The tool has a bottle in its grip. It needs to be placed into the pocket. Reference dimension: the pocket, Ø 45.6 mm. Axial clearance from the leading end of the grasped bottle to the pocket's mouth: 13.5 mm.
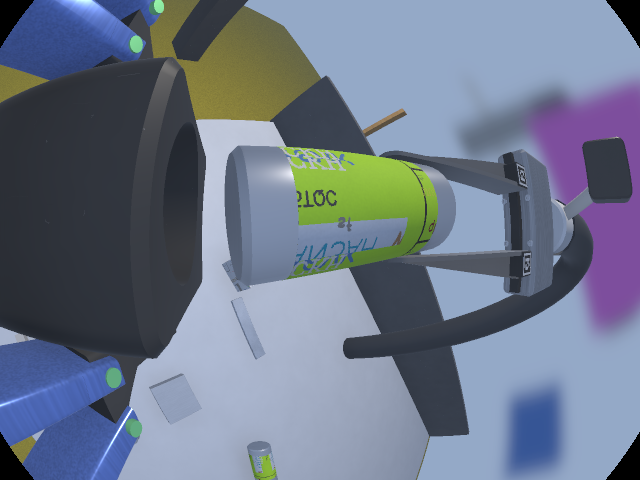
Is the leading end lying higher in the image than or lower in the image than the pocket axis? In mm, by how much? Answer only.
lower, 4 mm
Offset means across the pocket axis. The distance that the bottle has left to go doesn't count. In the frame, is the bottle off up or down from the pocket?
down
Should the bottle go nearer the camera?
Yes
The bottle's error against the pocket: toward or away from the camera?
Away
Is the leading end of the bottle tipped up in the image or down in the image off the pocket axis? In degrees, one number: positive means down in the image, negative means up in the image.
+6
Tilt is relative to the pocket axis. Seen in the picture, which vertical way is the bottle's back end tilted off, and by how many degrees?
Up, 6°
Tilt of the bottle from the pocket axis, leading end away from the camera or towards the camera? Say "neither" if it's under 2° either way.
towards
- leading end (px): [230, 216]
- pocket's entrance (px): [185, 203]
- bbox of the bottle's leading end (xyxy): [224, 152, 242, 280]
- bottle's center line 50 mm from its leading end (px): [362, 209]
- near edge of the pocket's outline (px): [163, 200]
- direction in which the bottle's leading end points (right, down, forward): [-0.88, 0.10, -0.47]
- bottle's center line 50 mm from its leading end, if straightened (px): [371, 222]
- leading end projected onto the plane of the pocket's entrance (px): [188, 216]
